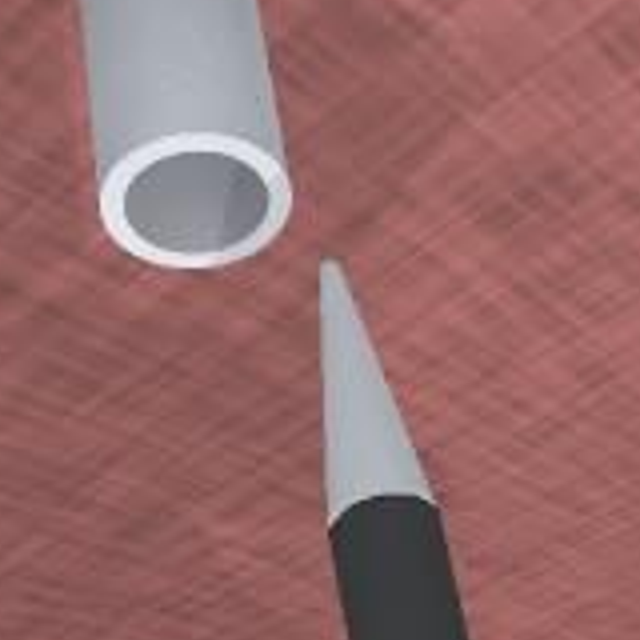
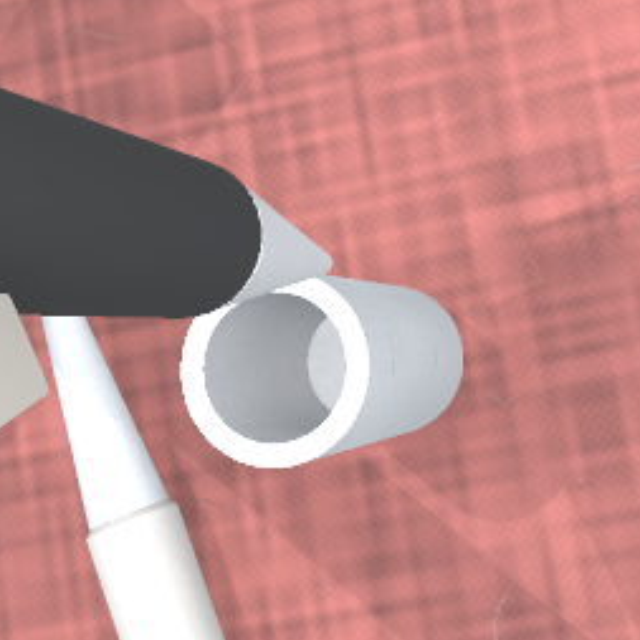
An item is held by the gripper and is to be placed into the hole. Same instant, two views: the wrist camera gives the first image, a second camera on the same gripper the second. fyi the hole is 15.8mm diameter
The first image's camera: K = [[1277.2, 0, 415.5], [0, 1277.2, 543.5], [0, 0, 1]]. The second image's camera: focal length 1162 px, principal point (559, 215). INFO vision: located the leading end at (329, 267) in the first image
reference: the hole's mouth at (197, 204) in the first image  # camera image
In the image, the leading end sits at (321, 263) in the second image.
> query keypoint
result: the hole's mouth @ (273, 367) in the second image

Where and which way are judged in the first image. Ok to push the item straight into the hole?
Not yet. Swing the item's back end 3° closer to the camera, pivoting on its leading end. Move the item 13.0 mm left and 2.5 mm closer to the camera. Then guide it straight in.
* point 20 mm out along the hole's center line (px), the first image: (217, 352)
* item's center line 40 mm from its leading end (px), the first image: (400, 603)
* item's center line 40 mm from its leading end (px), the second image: (127, 227)
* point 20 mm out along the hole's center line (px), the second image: (184, 373)
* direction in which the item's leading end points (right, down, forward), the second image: [0.10, 0.10, 0.99]
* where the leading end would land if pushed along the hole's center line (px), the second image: (352, 268)
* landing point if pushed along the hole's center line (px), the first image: (316, 203)
